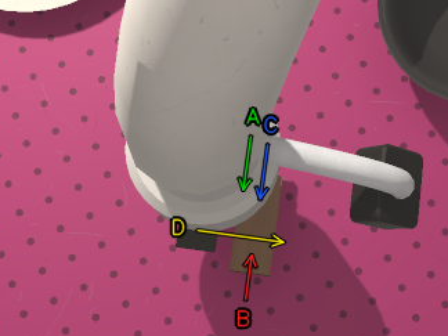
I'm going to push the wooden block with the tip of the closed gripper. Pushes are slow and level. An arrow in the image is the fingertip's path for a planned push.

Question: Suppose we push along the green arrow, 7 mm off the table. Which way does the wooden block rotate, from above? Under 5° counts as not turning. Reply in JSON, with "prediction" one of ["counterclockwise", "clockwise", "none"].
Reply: {"prediction": "counterclockwise"}
